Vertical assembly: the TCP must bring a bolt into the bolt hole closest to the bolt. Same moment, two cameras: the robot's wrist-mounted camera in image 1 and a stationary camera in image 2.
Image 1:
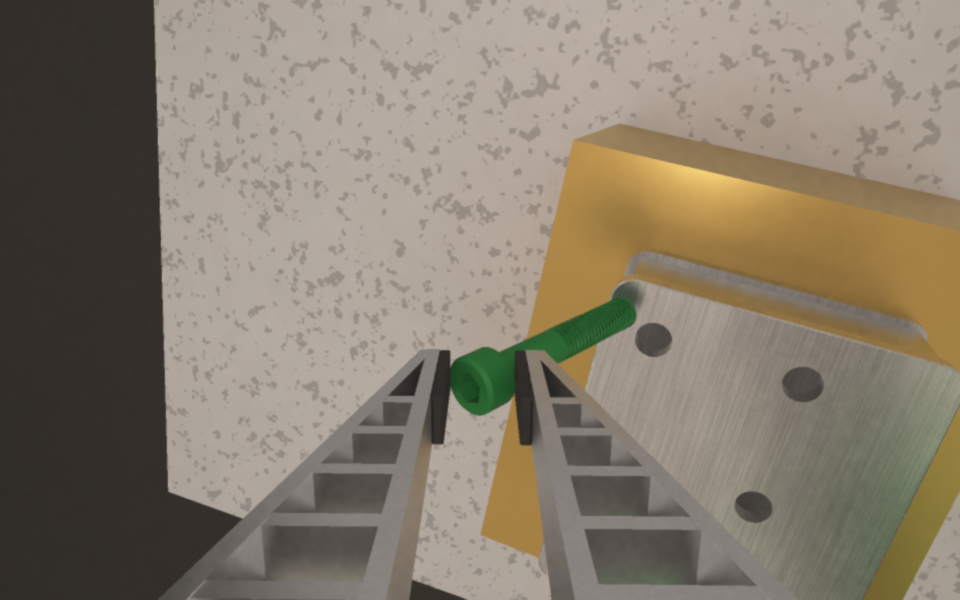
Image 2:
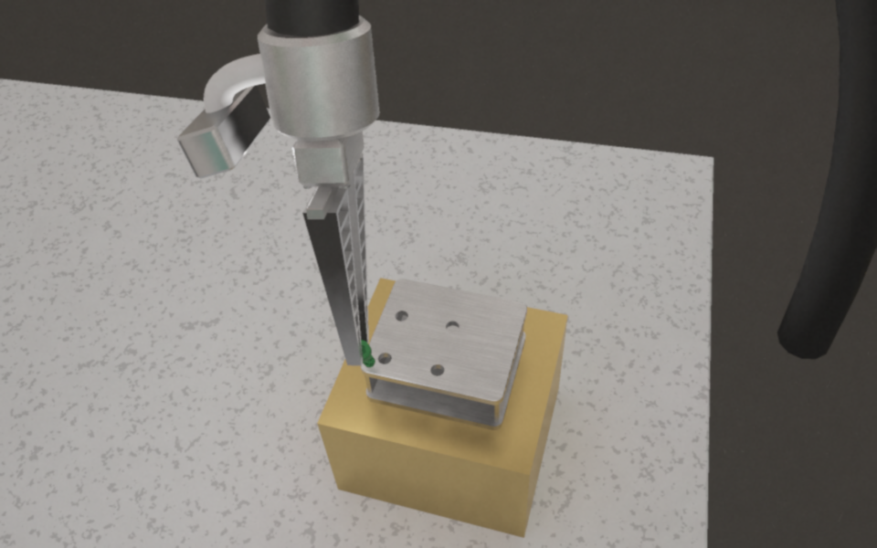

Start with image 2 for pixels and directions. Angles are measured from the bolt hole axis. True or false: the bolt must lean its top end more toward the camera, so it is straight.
False
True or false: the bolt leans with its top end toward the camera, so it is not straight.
True
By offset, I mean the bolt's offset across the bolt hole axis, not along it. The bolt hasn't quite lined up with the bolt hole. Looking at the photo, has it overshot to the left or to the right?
It has overshot to the left.
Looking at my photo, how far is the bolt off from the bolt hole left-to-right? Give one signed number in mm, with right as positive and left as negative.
-10.4 mm
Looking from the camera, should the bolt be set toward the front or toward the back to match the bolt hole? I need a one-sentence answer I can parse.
It should be set toward the back.
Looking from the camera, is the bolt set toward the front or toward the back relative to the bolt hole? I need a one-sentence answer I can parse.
It is set toward the front.
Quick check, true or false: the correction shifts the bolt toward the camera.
False
